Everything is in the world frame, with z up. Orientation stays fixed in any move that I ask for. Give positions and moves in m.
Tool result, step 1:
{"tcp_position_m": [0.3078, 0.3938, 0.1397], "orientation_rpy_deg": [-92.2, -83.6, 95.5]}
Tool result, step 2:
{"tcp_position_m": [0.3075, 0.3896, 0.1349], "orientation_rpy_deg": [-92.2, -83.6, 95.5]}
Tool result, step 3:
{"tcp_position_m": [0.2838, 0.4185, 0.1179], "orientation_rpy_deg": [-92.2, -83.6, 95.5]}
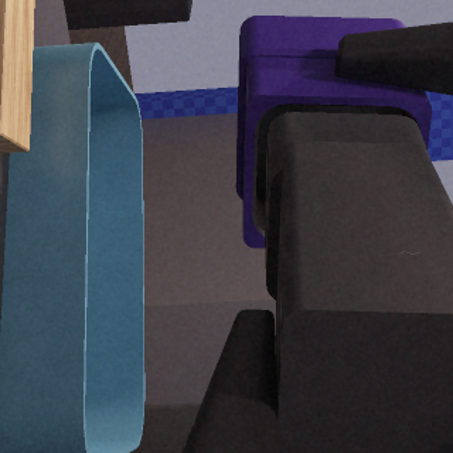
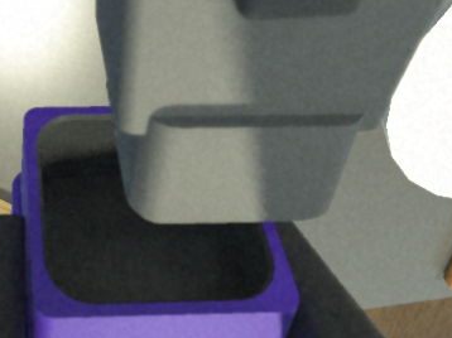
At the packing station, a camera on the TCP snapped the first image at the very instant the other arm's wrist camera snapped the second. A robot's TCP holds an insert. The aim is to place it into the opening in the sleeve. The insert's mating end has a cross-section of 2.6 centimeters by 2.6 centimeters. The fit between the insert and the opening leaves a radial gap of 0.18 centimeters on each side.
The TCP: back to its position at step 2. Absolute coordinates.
[0.3075, 0.3896, 0.1349]

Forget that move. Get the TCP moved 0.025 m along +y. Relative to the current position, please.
[0.0000, 0.0250, 0.0000]
